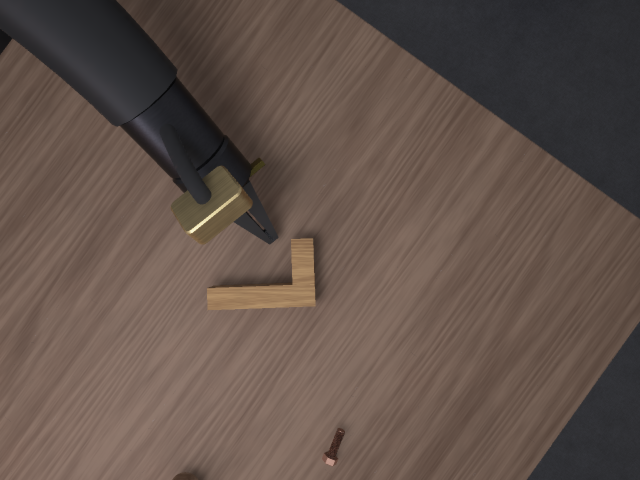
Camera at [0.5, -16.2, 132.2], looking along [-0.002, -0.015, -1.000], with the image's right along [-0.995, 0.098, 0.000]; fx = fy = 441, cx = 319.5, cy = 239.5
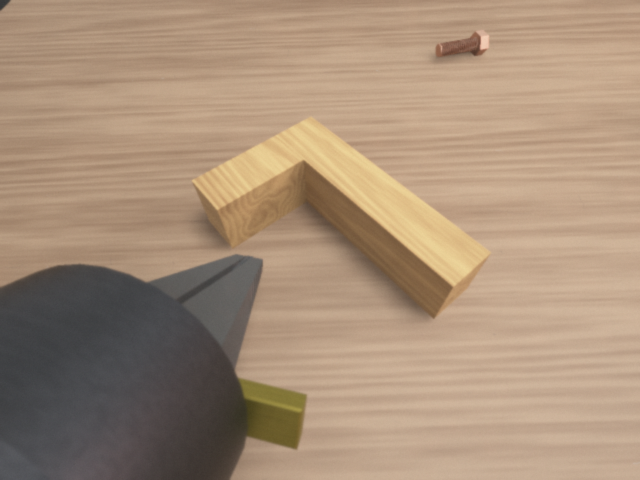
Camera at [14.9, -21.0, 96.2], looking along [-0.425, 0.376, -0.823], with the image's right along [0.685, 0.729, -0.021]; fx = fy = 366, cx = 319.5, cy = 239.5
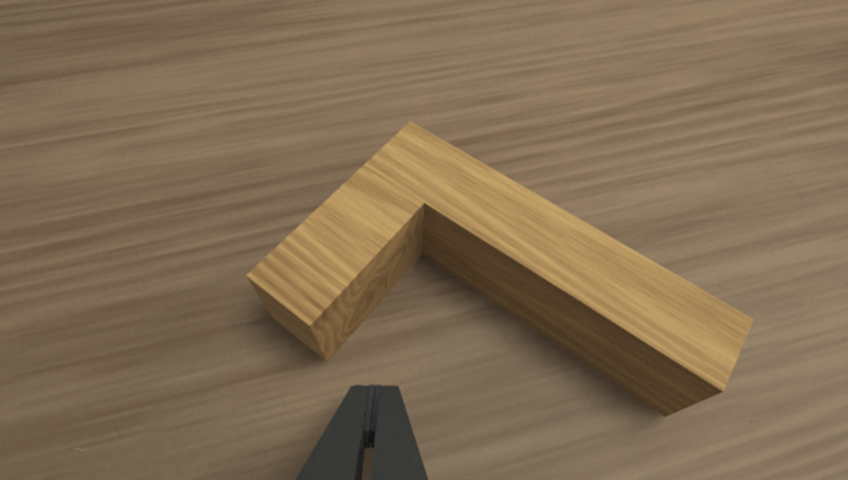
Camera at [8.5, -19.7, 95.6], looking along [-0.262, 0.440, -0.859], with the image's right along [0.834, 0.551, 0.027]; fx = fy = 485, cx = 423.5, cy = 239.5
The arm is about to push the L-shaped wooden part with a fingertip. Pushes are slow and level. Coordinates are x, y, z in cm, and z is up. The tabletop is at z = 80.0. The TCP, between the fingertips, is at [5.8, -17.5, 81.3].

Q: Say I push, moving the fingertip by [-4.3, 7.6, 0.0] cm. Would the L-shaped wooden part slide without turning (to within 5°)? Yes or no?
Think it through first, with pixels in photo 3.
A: The push goes from [375, 392] to [402, 158].
In photo 3, it goes mostly up.
The center of mass is at [476, 261]. Projected to the push's height, it's at [475, 266].
The push's line passes left of the center of mass.
Pushing up, left of the center of mass, turns it clockwise.
Answer: No

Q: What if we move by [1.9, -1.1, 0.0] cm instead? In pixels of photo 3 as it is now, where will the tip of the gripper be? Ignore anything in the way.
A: [408, 466]
